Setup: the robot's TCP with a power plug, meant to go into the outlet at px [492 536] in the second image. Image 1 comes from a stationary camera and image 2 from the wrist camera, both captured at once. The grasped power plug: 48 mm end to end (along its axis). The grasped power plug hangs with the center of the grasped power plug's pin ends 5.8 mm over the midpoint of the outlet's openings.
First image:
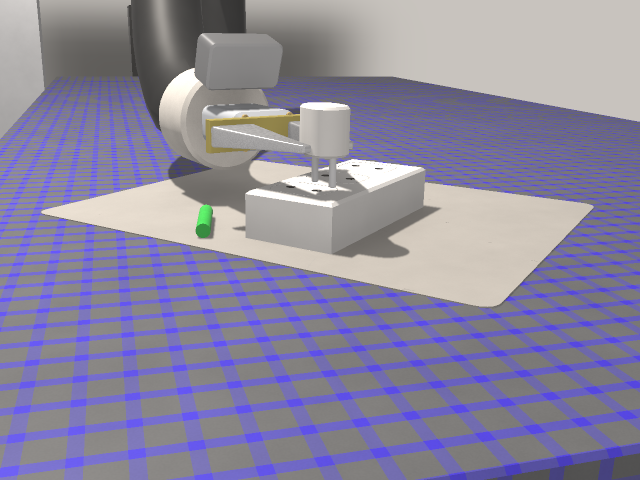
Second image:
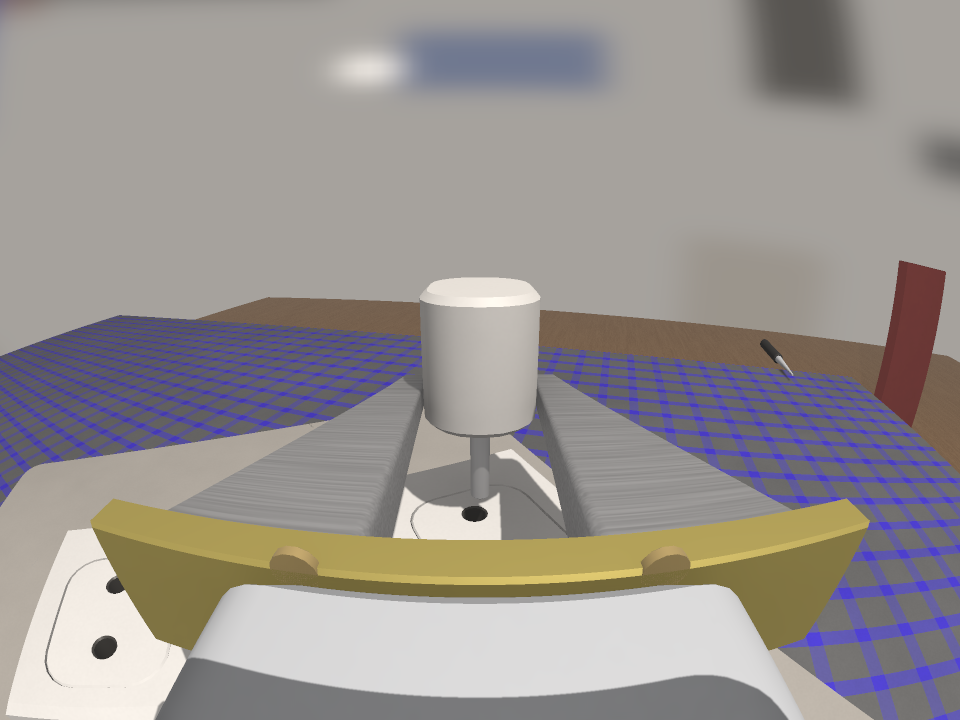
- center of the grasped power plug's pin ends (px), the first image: [323, 184]
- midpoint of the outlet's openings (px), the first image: [303, 188]
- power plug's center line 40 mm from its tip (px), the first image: [324, 117]
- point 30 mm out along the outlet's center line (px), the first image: [304, 140]
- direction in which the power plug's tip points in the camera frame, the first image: [-0.02, 0.96, 0.28]
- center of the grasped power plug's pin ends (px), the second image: [480, 473]
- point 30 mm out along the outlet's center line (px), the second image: [494, 419]
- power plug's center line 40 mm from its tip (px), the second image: [480, 320]
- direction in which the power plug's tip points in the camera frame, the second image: [0.00, 0.95, 0.31]
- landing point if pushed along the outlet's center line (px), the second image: [480, 492]
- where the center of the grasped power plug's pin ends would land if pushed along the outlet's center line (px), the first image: [323, 193]

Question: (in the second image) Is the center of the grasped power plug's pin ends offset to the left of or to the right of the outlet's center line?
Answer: left

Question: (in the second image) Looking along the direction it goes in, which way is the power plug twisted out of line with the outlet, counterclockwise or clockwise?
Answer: It's twisted 26° clockwise out of line.

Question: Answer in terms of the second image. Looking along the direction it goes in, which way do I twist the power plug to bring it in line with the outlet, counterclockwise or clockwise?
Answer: Twist it 26° counterclockwise.

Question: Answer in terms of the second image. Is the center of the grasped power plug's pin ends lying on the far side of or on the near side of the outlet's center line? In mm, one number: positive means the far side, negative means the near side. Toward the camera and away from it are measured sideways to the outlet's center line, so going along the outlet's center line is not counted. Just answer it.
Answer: 17.8

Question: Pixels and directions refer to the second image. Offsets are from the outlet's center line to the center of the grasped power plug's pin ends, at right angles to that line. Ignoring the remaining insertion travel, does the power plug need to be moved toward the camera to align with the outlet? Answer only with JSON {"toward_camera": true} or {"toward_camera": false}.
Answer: {"toward_camera": true}

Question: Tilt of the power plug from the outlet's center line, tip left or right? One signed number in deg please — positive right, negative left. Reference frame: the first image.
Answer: 0
